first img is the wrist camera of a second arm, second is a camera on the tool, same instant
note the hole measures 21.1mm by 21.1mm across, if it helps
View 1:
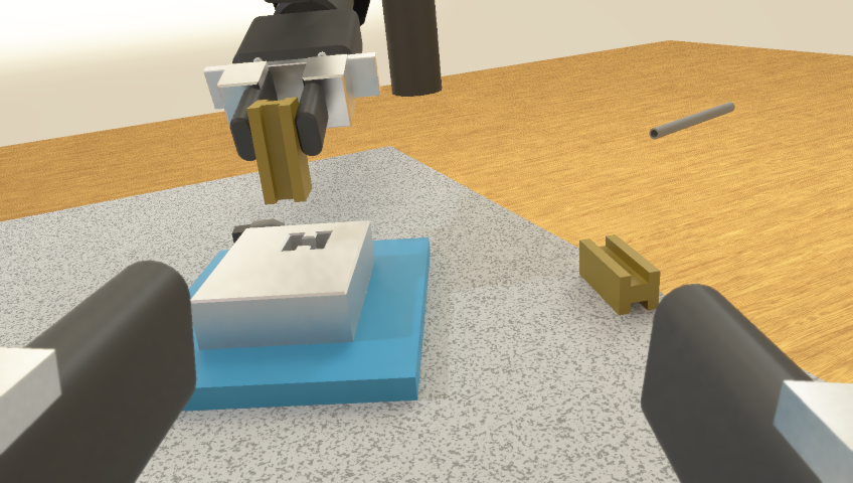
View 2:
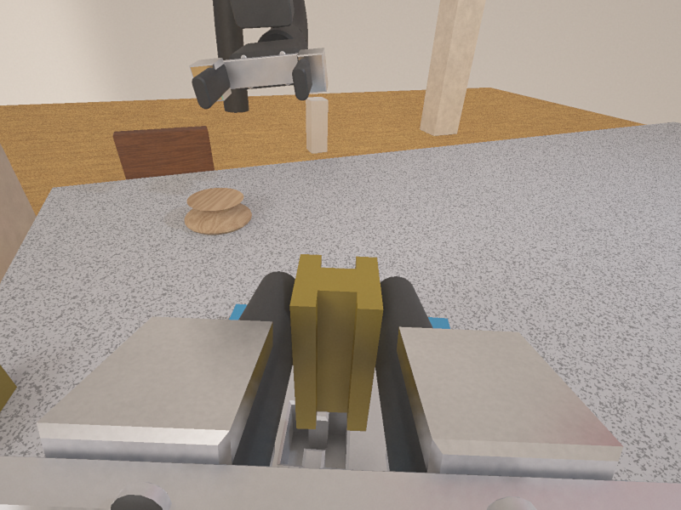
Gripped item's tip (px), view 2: [332, 398]
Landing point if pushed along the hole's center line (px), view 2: [330, 439]
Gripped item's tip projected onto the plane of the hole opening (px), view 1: [296, 239]
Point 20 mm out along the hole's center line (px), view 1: [299, 202]
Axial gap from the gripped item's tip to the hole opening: 23.0 mm
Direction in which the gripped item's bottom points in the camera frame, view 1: [0.08, 0.92, 0.38]
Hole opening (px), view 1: [305, 240]
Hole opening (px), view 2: [316, 432]
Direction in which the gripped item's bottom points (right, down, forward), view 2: [-0.04, 0.83, 0.56]
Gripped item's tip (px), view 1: [289, 196]
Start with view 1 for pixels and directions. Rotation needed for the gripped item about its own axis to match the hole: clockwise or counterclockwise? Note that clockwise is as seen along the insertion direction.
Clockwise
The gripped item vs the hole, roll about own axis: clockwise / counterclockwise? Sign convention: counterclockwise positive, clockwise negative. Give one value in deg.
+2
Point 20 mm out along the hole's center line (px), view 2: [316, 397]
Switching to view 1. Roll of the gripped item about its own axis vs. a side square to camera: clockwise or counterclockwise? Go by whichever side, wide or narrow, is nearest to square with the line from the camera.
Clockwise
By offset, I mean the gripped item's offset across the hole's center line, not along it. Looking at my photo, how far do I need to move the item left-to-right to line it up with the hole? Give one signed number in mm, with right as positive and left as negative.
+4.3 mm
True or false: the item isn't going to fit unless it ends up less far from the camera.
True
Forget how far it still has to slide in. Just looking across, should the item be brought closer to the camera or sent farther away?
closer
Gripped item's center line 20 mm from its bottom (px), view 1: [282, 156]
